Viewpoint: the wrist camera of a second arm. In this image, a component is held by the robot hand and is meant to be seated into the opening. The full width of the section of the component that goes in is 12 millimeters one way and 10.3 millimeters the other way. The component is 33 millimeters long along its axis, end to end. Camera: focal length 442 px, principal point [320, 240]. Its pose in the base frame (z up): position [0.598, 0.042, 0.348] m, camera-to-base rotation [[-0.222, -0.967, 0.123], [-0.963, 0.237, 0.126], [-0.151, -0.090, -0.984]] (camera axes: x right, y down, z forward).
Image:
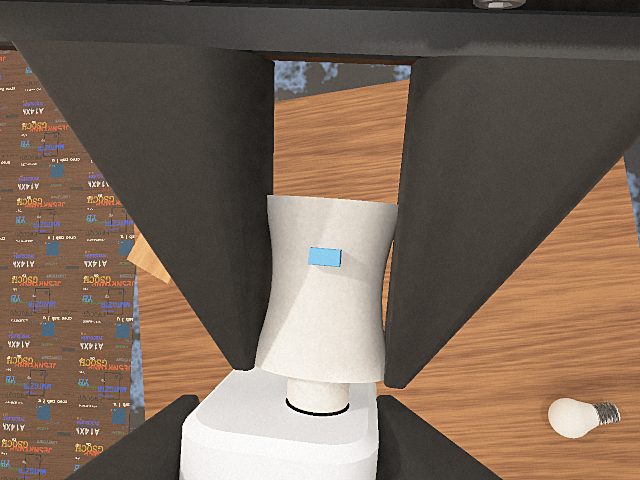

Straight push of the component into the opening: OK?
Yes. It's lined up and straight, so guide it straight in.

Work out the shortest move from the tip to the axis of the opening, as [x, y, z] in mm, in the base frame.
[0.0, 0.0, 0.0]

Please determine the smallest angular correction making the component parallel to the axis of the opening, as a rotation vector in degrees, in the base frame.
[0, 0, 0]
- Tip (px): [317, 400]
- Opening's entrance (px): [317, 402]
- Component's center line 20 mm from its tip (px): [327, 279]
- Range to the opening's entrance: 7.8 cm
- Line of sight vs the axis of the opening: 68°
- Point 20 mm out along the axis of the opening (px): [327, 282]
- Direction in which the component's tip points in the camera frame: [-0.08, 1.00, 0.03]
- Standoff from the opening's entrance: 0.4 mm
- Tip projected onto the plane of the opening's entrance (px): [317, 402]
